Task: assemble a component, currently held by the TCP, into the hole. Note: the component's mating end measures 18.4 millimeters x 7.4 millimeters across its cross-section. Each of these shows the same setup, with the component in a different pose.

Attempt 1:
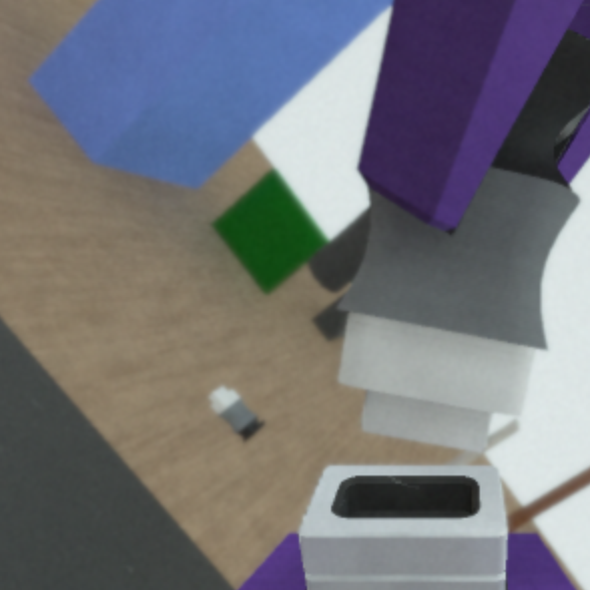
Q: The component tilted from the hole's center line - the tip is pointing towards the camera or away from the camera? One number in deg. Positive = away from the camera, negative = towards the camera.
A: -16

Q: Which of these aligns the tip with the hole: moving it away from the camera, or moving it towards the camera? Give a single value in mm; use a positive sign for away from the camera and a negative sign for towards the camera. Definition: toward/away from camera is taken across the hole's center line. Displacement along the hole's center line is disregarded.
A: 0

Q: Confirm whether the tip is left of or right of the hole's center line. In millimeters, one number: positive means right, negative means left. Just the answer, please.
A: 3

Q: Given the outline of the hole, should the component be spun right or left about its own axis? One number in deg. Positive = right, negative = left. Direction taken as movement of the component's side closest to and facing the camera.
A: -1

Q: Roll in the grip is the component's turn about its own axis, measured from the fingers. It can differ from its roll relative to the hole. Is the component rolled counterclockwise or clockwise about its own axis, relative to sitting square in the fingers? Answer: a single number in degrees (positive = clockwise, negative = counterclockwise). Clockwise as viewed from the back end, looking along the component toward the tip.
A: -25

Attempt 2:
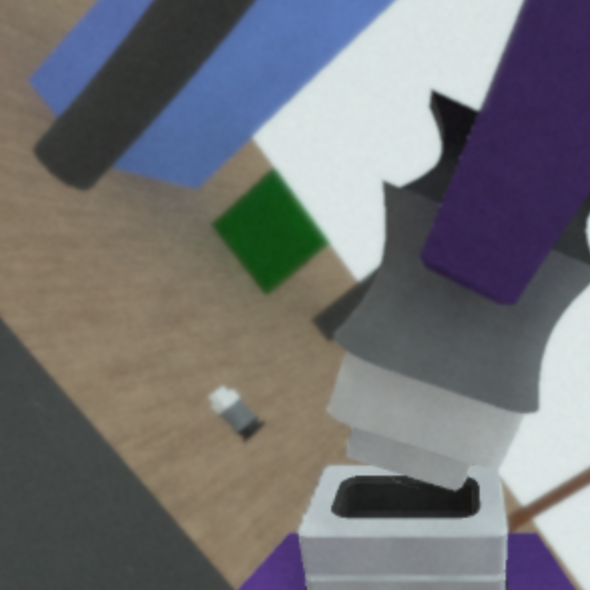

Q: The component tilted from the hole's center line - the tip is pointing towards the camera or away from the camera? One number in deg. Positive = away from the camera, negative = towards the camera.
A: -2

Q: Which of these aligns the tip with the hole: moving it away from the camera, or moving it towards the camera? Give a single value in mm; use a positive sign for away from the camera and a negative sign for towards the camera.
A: 0

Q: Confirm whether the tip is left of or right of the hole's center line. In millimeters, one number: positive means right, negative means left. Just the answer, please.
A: 0

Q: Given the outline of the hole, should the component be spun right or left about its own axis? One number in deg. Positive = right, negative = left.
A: -3

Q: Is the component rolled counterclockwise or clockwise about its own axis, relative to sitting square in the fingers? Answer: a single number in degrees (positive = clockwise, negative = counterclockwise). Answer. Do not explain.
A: -3

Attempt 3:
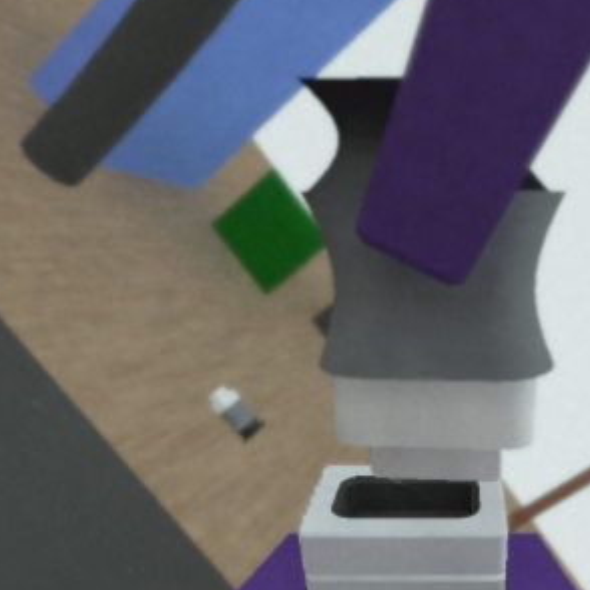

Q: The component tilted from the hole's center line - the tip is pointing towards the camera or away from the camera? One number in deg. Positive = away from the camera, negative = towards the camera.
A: -3

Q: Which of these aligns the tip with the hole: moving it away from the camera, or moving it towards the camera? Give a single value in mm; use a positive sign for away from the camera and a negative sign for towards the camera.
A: 5

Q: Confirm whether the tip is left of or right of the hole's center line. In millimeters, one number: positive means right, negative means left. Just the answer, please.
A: 5

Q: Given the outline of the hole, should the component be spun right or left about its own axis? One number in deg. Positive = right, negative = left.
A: 4

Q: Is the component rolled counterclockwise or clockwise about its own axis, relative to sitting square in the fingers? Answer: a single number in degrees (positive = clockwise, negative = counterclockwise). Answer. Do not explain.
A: 4

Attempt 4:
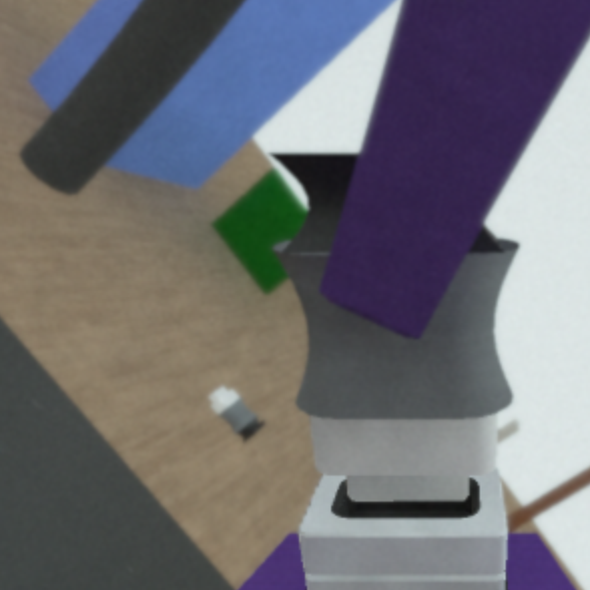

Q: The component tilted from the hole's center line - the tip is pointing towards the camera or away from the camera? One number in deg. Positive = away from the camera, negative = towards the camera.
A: 0

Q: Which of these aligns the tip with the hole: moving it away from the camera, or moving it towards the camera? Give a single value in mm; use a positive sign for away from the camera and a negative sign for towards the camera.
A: 0

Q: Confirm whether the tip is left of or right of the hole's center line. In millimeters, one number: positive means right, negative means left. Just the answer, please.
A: 0

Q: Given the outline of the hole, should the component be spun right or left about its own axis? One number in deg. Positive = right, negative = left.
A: 0

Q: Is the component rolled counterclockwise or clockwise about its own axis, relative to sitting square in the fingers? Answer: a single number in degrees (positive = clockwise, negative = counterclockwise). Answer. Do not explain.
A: 0

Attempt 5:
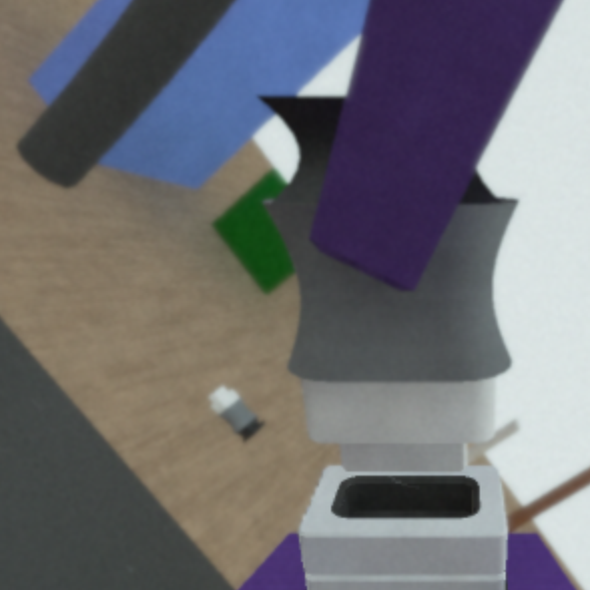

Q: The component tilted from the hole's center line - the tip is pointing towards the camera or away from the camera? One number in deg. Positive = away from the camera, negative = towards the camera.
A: 0

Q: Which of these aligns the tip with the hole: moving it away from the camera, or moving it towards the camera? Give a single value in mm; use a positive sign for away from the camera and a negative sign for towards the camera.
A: 0

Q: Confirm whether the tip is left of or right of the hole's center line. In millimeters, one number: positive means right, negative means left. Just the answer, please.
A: 0

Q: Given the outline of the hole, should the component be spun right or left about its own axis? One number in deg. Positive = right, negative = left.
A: 0

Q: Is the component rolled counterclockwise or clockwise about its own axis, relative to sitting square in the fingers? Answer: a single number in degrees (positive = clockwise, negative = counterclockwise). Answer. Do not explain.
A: 0

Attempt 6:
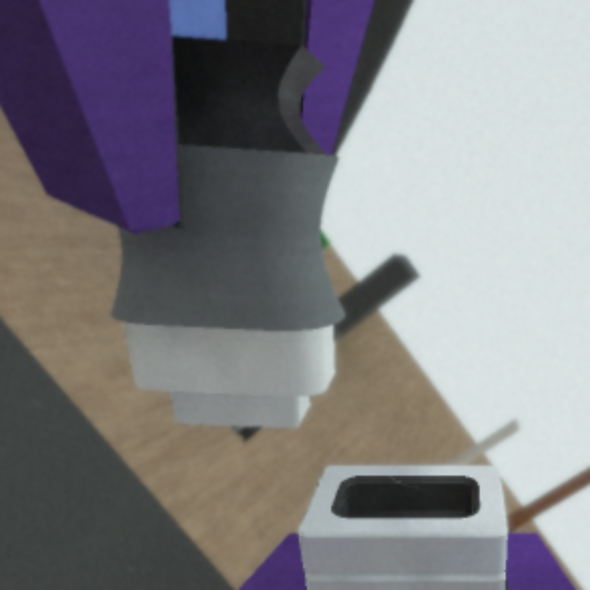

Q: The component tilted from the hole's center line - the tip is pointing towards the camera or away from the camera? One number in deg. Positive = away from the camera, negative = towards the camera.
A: 0

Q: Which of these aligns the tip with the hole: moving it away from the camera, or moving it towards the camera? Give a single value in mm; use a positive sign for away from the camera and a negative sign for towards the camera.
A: -10

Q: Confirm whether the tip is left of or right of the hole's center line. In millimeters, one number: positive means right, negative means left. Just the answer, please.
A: -23

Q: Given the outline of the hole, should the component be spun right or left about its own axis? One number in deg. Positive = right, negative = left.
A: -2

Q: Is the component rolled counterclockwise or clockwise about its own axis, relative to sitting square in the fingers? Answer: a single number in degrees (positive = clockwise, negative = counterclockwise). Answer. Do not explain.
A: -24

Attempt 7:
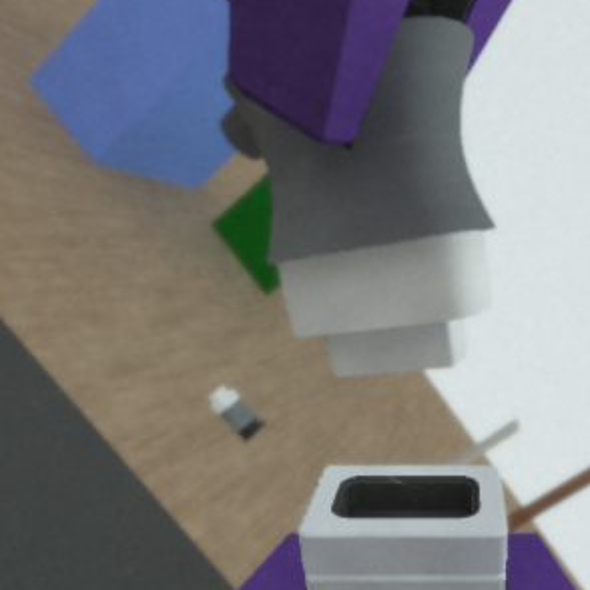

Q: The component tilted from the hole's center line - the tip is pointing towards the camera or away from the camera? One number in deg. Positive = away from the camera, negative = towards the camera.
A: -9

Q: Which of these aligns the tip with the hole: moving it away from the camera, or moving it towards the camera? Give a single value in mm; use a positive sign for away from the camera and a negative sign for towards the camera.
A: 0

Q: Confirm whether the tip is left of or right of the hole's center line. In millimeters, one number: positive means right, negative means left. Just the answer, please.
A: 0

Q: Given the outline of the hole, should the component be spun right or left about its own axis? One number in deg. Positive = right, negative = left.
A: 17

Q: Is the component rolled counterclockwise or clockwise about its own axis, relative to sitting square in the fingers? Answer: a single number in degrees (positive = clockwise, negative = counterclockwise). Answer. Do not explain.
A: 0
